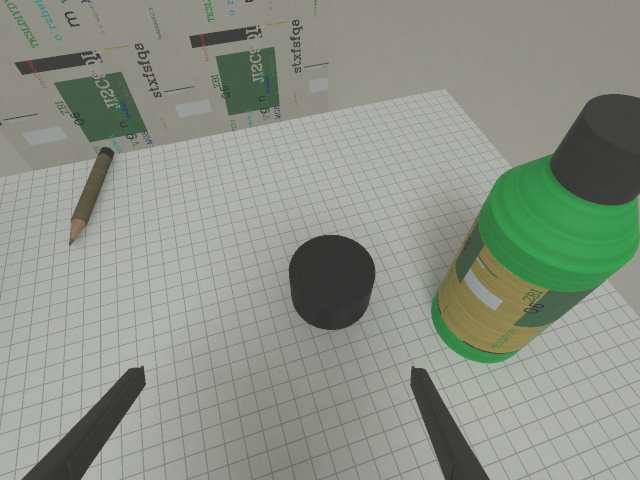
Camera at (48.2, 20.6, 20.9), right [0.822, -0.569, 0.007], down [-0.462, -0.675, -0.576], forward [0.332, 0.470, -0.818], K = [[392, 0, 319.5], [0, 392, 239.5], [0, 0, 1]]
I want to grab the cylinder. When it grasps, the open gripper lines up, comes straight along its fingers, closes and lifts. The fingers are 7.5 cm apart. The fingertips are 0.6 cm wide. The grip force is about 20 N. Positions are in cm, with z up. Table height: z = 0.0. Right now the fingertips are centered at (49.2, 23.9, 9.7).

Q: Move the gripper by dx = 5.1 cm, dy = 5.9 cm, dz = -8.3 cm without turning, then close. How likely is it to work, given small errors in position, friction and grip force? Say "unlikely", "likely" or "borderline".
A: likely

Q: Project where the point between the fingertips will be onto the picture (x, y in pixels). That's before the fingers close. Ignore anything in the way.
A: (313, 279)

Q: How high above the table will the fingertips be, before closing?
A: 1.4 cm

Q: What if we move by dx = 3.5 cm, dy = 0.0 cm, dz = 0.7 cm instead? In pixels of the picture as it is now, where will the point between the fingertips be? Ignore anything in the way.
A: (378, 299)

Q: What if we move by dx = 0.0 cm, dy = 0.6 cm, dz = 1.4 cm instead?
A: (261, 340)
